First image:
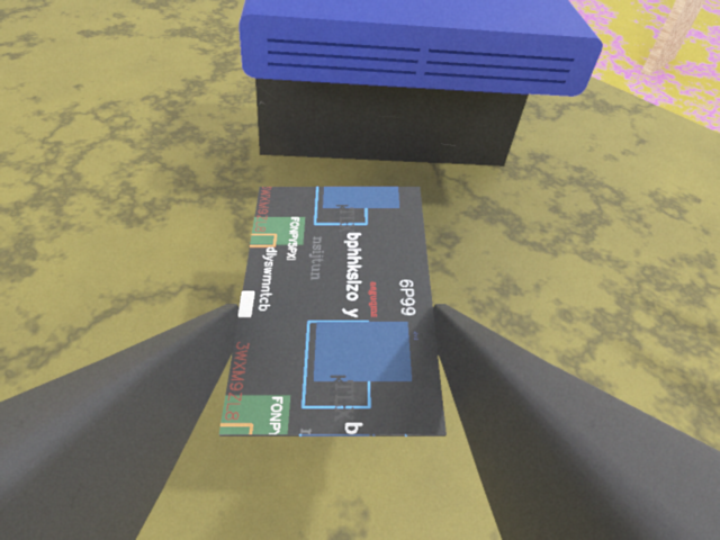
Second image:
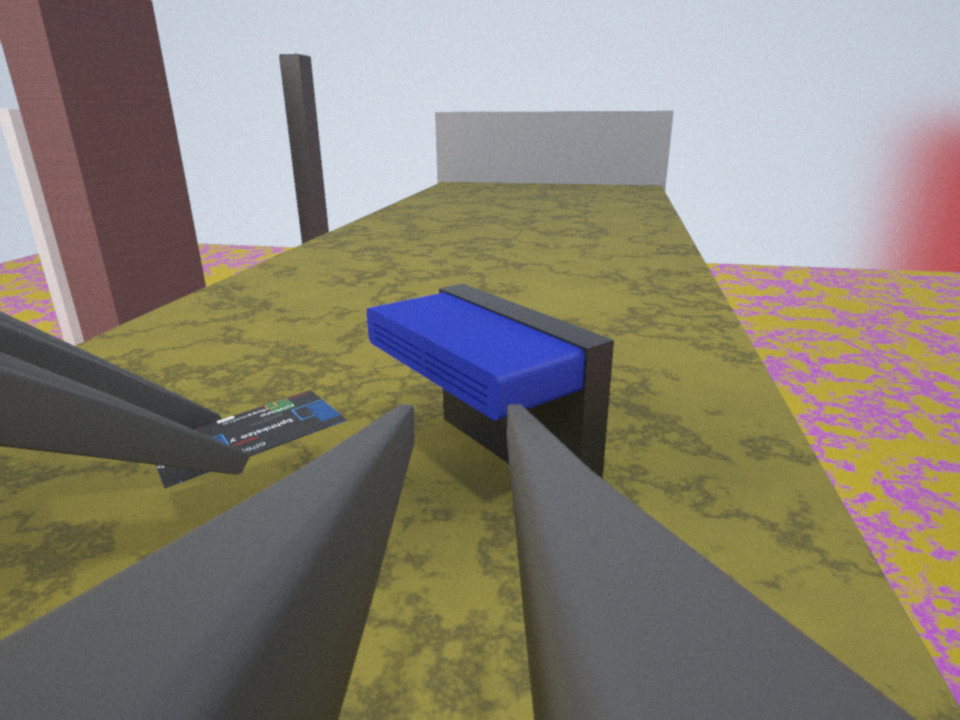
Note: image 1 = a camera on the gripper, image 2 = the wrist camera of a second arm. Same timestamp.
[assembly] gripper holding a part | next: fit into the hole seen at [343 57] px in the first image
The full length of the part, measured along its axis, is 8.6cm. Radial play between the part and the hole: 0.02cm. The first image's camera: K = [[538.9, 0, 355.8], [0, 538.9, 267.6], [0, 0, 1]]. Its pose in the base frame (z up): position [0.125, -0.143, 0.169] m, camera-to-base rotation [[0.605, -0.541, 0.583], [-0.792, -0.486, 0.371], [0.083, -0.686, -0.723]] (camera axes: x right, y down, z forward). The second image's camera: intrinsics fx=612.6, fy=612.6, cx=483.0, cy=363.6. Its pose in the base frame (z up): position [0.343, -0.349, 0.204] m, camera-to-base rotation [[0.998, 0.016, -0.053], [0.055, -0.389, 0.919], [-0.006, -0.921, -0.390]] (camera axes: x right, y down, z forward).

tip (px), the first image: (339, 187)
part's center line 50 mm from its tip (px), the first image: (336, 310)
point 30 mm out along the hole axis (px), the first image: (345, 99)
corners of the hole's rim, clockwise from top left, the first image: (270, 50), (415, 60), (414, 63), (270, 54)
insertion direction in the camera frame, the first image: [-0.04, -0.73, 0.69]
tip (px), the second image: (327, 404)
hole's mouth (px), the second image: (397, 343)
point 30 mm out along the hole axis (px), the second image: (347, 356)
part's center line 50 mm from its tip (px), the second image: (233, 437)
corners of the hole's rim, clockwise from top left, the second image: (375, 330), (420, 356), (421, 359), (375, 332)
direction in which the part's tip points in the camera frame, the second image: [0.82, -0.30, 0.49]
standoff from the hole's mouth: 44 mm
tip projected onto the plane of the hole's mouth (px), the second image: (399, 383)
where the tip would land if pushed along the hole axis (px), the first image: (337, 117)
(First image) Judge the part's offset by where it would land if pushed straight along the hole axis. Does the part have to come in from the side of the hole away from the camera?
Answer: Yes
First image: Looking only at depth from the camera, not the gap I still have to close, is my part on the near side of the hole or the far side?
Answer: It's on the far side.
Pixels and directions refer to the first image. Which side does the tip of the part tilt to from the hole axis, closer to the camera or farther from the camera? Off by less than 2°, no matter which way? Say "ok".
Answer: closer
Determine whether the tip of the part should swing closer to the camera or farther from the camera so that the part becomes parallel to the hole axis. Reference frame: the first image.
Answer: farther
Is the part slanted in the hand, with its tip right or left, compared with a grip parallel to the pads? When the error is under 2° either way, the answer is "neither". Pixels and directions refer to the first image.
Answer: neither
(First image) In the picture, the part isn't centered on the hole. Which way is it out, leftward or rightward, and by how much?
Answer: Leftward, 3 mm
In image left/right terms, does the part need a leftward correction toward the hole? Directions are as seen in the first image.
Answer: No
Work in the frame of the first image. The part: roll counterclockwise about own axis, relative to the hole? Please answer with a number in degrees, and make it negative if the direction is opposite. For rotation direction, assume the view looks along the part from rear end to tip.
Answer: +5
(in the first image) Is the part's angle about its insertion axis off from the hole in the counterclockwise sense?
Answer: Yes.
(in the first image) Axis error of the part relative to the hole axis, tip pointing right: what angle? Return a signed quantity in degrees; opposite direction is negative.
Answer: +2
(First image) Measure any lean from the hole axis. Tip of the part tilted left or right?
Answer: Right
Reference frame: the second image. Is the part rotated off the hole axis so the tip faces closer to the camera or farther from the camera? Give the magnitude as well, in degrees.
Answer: closer, 4°
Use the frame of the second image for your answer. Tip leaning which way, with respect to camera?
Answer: Toward the camera.
